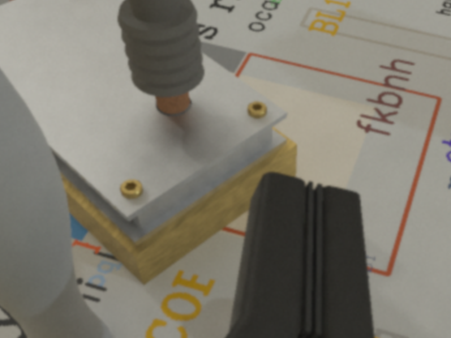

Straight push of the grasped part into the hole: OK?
Yes. It's lined up and straight, so push it straight in.
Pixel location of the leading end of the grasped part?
[173, 103]
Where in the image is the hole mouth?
[173, 104]
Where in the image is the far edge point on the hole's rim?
[171, 92]
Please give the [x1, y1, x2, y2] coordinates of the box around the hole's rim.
[155, 92, 191, 116]
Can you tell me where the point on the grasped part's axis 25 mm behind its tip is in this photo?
[157, 15]
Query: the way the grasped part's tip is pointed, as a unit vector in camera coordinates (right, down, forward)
[-0.03, 0.57, 0.82]
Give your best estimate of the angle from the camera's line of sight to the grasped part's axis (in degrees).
50.6 degrees
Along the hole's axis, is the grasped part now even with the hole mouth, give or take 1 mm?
Yes
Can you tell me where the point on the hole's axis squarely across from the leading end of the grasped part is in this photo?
[173, 103]
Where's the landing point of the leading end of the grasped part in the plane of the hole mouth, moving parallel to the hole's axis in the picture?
[173, 103]
